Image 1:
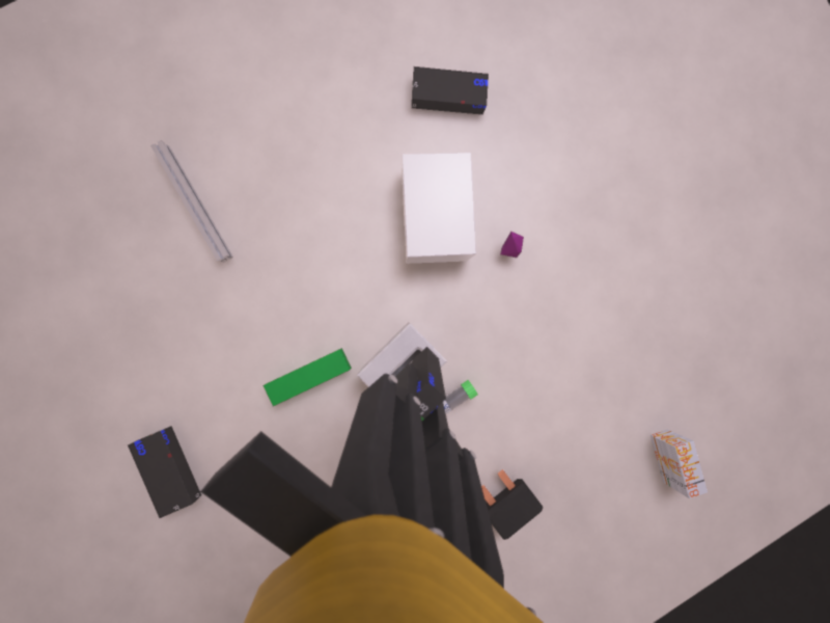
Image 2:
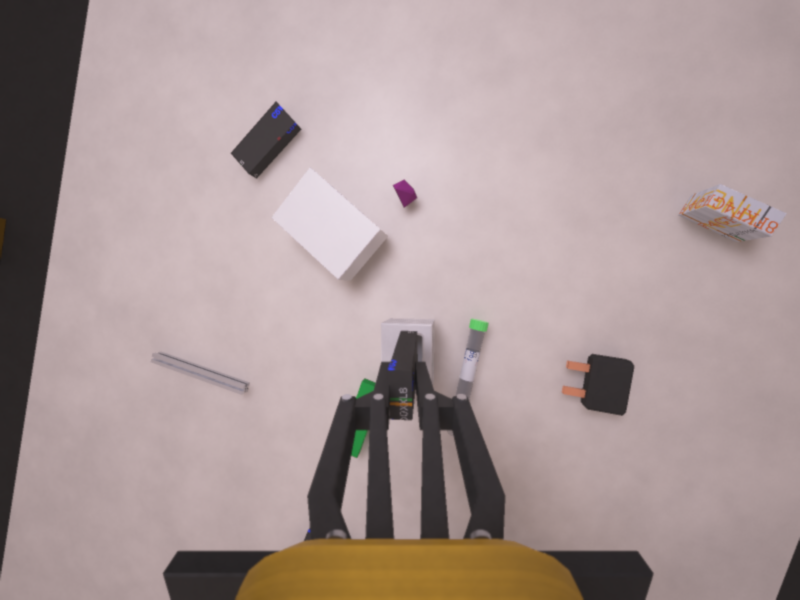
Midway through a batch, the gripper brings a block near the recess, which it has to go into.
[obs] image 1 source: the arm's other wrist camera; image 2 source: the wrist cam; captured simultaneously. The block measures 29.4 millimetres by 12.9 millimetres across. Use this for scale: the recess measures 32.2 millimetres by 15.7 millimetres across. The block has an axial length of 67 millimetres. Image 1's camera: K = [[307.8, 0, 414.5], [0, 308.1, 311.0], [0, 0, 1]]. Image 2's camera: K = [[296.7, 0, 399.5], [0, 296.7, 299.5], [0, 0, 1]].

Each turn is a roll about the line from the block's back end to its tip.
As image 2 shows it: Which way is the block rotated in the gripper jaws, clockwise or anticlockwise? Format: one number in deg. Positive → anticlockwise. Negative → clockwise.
1
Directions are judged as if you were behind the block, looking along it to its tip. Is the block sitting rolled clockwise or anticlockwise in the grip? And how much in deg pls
anticlockwise, 1°
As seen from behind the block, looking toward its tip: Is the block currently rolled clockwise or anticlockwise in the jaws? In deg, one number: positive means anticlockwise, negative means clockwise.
1
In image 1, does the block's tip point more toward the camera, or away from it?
away
